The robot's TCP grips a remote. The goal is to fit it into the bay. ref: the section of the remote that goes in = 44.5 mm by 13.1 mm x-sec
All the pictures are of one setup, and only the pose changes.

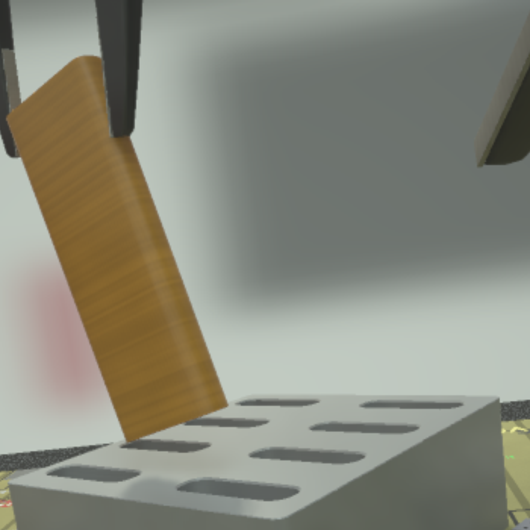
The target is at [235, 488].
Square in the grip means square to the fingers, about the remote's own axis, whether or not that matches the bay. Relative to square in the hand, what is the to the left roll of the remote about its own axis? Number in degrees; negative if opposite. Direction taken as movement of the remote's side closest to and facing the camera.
-5
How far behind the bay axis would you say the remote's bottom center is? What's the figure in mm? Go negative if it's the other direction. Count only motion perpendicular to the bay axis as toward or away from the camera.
28
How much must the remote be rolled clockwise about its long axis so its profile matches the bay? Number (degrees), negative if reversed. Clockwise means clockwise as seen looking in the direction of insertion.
5
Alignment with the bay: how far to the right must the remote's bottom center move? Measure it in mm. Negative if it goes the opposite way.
16
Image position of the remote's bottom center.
[176, 425]

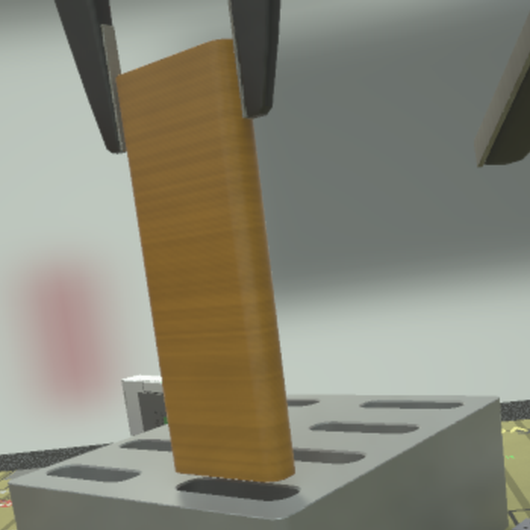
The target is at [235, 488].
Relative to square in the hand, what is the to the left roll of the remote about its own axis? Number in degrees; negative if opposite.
5
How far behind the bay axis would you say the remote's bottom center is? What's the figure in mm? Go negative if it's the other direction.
0
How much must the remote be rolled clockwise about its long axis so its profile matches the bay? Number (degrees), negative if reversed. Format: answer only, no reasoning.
0
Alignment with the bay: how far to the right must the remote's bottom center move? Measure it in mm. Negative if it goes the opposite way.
0
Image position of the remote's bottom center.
[232, 471]

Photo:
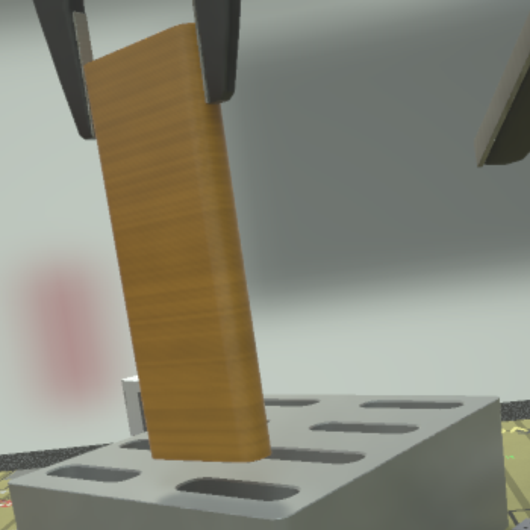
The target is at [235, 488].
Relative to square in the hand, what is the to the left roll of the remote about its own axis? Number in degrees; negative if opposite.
0
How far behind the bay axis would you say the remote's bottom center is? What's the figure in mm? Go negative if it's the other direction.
2
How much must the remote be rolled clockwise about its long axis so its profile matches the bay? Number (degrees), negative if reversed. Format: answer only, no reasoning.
2
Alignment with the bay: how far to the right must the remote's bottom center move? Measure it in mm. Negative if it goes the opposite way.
7
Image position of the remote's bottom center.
[209, 455]

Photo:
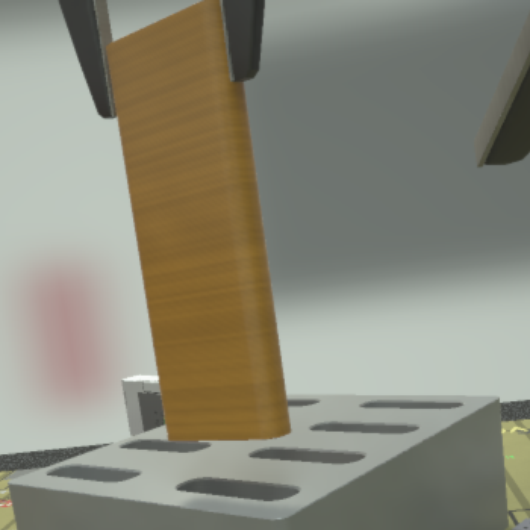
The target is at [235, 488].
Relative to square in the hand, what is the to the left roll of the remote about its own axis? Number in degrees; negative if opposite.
0
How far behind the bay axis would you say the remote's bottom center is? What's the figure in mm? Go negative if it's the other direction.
0
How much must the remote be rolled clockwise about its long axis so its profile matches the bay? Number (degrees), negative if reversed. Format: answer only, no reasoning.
3
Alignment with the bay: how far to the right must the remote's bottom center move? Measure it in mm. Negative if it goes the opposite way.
0
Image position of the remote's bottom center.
[227, 436]

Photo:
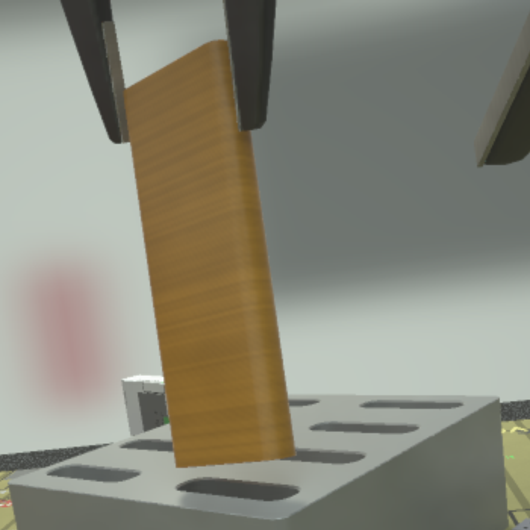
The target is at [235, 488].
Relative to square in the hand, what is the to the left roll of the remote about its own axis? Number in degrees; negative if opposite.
2
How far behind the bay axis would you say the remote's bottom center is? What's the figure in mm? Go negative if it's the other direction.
-3
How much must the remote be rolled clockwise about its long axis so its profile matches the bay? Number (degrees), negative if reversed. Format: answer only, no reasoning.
0
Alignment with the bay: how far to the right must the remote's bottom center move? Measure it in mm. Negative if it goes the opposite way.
-1
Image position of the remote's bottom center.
[233, 462]

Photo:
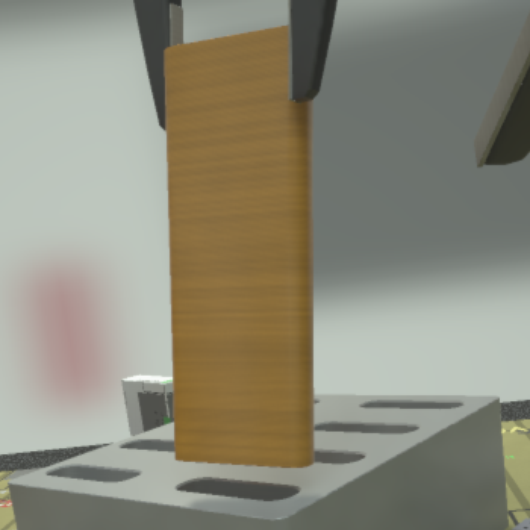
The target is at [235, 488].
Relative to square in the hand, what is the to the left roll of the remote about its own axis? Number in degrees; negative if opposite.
-17
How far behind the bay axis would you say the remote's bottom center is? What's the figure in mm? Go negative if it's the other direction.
-6
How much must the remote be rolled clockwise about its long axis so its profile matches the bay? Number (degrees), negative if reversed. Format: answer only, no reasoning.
17
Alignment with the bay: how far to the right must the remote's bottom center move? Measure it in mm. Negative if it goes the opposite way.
-3
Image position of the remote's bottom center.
[242, 461]

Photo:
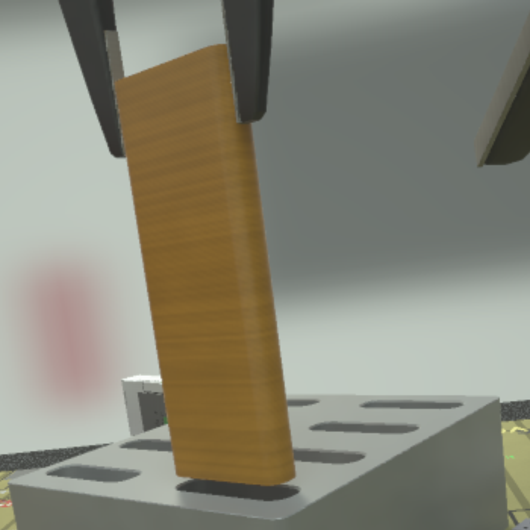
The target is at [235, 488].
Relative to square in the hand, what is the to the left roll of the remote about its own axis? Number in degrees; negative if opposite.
0
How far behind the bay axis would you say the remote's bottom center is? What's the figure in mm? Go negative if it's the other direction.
0
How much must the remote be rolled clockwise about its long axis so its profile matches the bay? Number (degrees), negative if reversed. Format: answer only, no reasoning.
0
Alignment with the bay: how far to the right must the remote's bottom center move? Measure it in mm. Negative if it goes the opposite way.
0
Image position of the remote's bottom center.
[233, 475]

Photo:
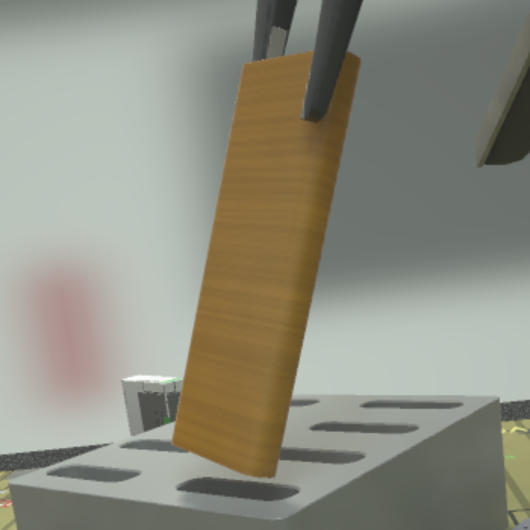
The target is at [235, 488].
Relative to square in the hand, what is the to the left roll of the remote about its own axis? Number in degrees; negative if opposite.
-21
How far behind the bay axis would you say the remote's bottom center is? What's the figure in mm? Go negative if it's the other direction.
3
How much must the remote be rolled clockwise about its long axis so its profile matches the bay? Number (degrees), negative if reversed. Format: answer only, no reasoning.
-11
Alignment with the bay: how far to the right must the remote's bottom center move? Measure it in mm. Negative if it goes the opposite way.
3
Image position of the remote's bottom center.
[220, 459]
